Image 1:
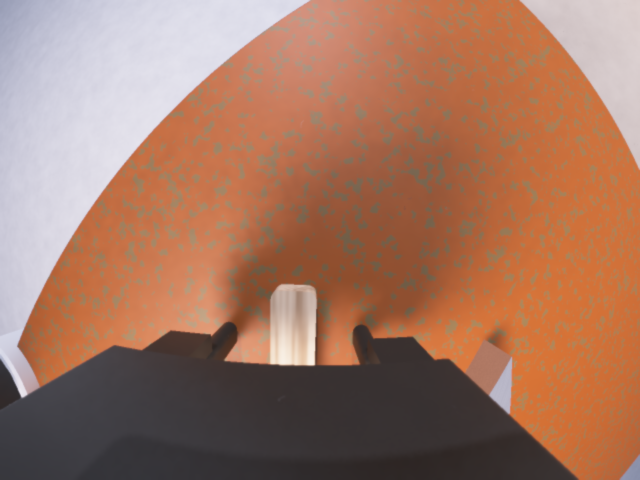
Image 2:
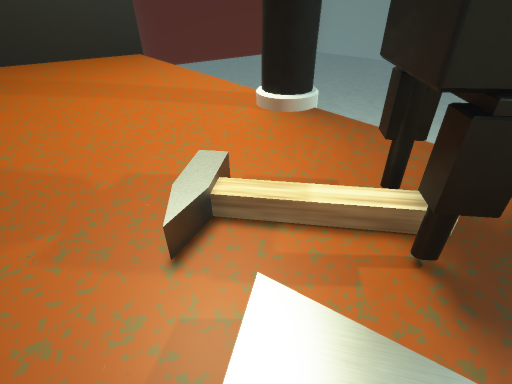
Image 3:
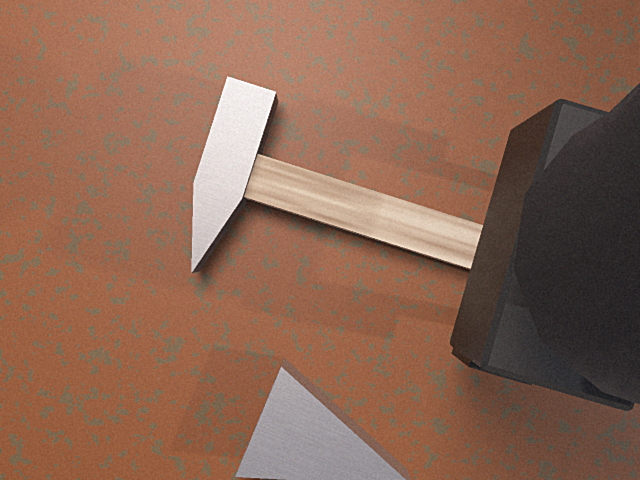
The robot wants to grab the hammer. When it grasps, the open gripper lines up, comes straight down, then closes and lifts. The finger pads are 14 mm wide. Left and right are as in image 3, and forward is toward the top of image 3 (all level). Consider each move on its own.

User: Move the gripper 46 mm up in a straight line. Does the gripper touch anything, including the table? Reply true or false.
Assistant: false

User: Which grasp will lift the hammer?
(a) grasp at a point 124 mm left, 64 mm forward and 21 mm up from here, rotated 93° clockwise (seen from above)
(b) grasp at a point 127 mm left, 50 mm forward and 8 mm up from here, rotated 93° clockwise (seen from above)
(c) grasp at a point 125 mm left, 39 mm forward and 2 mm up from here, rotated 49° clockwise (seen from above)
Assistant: (c)

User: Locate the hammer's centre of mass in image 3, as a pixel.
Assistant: (246, 168)

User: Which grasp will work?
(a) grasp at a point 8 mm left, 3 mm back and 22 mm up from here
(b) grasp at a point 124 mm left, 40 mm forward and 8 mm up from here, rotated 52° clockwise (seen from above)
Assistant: (b)

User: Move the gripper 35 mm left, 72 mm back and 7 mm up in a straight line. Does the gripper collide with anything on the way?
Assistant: Yes.

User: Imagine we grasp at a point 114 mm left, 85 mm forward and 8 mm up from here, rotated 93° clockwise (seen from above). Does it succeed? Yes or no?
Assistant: No

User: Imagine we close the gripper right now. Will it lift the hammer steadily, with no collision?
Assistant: No.

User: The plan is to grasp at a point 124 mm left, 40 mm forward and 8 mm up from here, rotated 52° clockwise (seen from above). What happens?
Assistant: It's held firmly, and lifts cleanly.
